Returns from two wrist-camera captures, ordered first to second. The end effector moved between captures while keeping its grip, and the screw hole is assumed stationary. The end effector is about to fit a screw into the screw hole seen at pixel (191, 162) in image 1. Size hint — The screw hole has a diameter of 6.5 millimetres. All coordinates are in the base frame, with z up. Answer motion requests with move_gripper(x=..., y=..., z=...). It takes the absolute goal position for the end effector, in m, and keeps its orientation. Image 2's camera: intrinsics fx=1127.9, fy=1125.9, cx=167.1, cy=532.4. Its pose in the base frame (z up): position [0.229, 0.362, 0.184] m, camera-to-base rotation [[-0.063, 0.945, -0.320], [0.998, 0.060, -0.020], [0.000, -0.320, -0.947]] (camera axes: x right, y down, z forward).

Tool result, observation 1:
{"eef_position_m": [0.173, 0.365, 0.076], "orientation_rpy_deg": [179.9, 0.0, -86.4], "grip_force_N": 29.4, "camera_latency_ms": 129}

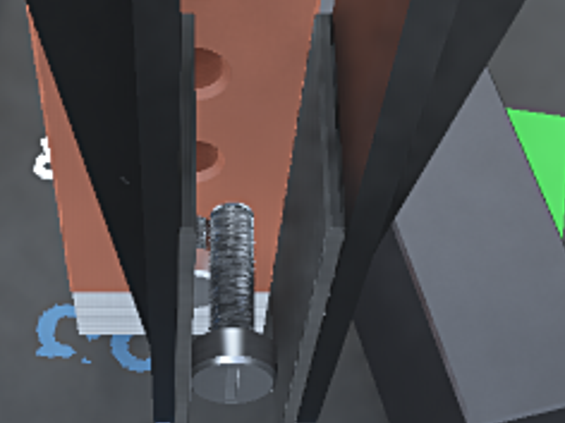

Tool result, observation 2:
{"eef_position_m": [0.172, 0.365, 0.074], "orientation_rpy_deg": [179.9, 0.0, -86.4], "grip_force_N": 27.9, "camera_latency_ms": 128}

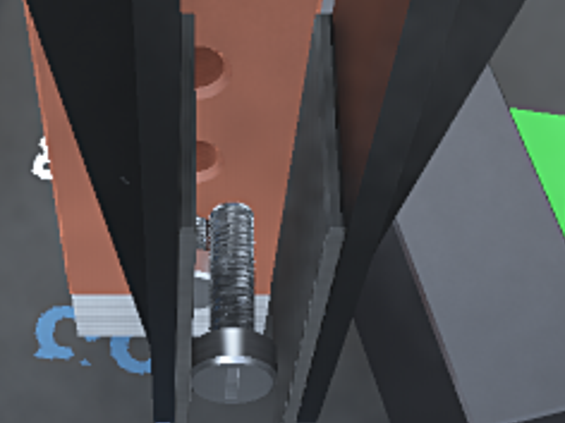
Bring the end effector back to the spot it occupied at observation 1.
move_gripper(x=0.173, y=0.365, z=0.076)
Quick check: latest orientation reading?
[179.9, 0.0, -86.4]
